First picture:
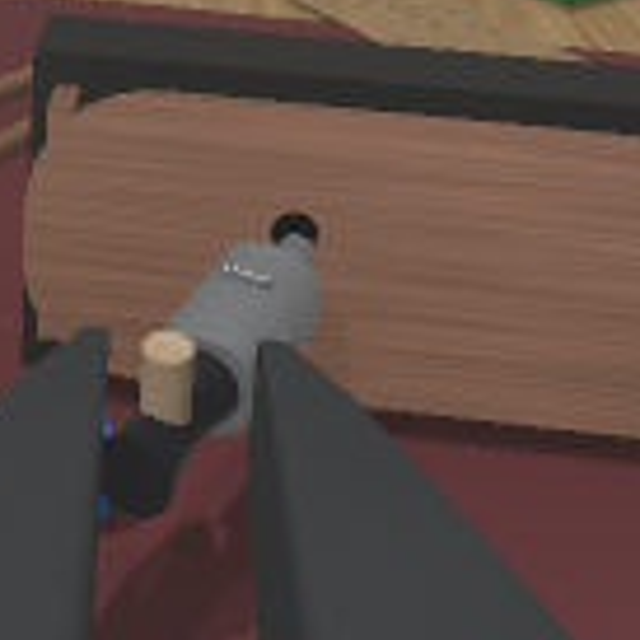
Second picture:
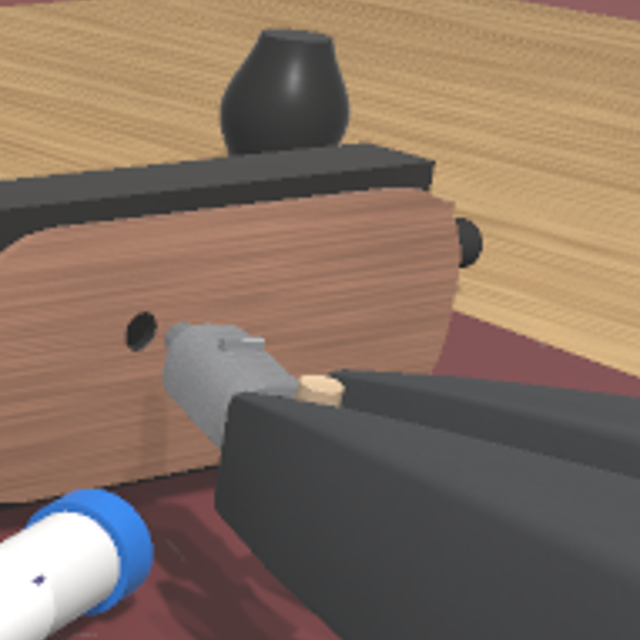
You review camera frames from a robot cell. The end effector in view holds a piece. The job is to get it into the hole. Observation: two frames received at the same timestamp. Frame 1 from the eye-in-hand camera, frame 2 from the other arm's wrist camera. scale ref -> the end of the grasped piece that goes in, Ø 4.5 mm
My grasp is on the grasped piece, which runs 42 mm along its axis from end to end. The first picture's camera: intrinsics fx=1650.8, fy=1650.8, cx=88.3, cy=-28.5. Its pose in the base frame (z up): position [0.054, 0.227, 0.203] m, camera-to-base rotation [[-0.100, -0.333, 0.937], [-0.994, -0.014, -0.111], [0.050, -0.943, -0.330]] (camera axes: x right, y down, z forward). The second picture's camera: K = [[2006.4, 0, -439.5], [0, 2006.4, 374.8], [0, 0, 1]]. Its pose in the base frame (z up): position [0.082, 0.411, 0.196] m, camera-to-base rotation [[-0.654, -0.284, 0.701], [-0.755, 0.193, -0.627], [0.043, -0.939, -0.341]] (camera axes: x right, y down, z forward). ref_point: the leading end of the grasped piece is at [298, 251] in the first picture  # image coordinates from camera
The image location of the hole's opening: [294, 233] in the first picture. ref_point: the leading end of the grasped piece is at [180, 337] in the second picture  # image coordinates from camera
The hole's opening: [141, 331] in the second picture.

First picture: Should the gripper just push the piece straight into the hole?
Not yet. Tilt the piece's tail end 21° right and 3° closer to the camera, pivoting on its tip. Move the piece 0.001 m farther from the camera. Then slide it straight in.
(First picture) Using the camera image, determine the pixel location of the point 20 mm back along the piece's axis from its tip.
[227, 346]
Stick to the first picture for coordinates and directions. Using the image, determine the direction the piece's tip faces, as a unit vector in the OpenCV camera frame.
[0.47, -0.35, 0.81]
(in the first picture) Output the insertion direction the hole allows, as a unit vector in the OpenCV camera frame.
[0.12, -0.32, 0.94]
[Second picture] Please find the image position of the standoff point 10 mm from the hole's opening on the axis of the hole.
[195, 354]
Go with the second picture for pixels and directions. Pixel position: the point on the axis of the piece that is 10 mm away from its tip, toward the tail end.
[211, 369]
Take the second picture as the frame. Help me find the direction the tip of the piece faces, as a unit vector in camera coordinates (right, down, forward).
[-0.13, -0.42, 0.90]
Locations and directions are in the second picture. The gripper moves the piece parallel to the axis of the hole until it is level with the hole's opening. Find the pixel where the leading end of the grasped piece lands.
[144, 322]
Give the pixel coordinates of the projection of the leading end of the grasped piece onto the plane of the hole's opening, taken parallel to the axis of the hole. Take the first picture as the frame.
[298, 223]
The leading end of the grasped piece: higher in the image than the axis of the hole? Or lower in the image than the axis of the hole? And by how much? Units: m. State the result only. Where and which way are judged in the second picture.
0.001 m higher
